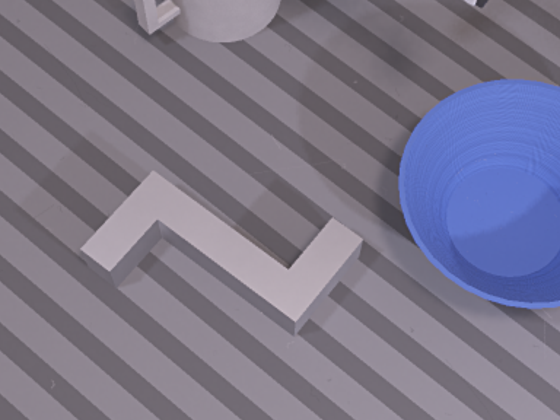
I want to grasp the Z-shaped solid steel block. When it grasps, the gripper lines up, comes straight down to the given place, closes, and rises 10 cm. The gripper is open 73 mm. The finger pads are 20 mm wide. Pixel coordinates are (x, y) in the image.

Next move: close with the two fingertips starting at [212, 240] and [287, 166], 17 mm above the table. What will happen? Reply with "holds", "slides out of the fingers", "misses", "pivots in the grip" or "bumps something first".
bumps something first
